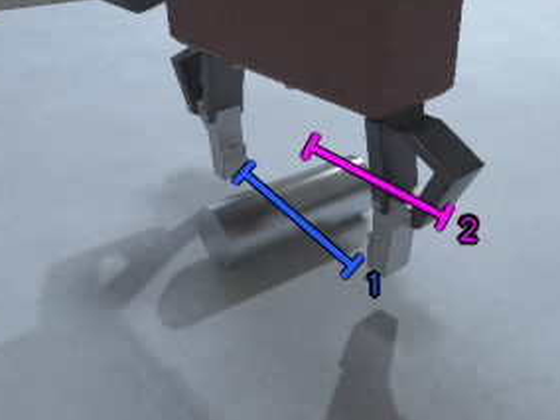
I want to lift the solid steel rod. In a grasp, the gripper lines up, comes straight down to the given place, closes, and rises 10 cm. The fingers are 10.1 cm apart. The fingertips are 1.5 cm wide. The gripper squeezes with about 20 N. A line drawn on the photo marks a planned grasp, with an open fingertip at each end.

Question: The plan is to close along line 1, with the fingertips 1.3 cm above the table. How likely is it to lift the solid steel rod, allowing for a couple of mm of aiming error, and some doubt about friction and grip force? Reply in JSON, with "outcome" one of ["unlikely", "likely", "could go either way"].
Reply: {"outcome": "likely"}
